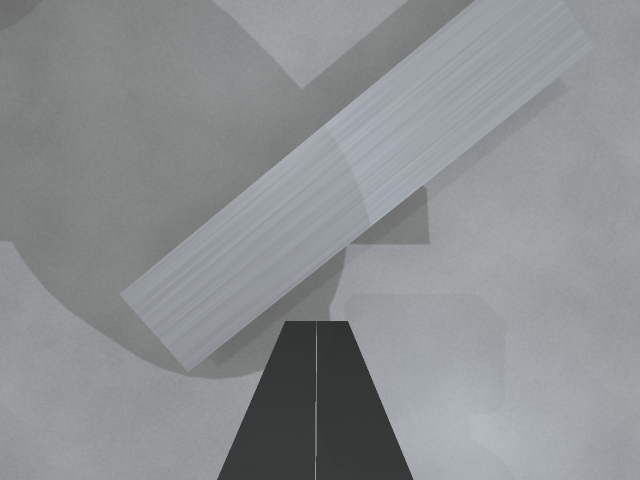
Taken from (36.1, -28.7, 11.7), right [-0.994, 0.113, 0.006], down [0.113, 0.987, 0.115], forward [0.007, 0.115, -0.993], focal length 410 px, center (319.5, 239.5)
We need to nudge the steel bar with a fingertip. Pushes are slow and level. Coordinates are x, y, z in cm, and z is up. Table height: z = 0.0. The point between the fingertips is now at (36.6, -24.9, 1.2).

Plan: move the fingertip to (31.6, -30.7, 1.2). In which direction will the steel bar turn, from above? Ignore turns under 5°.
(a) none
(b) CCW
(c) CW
b

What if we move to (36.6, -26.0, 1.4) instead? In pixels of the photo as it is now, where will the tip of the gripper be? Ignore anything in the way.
(311, 300)
